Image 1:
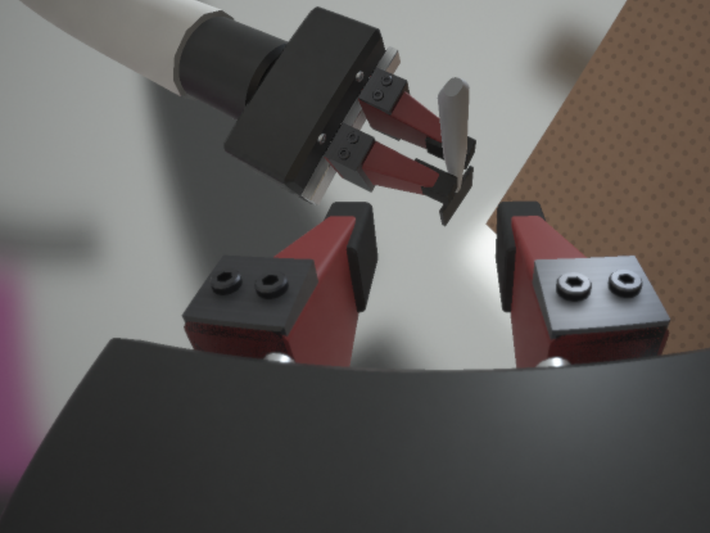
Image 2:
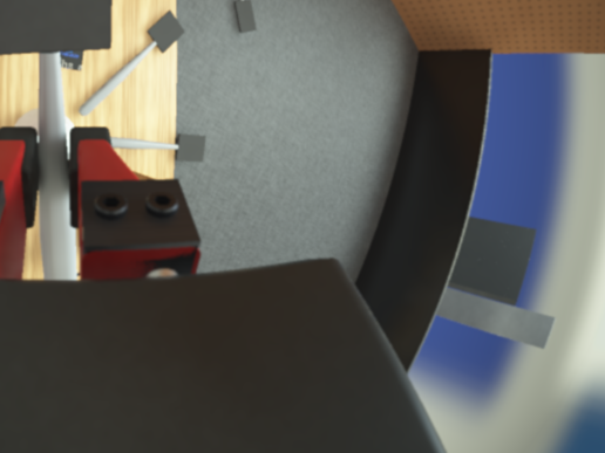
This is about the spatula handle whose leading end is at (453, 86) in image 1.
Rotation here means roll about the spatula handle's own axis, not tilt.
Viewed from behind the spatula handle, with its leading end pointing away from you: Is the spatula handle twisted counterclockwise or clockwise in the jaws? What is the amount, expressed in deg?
7.5° counterclockwise
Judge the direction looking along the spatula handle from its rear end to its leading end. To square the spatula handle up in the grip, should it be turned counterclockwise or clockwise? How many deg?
7.5° clockwise
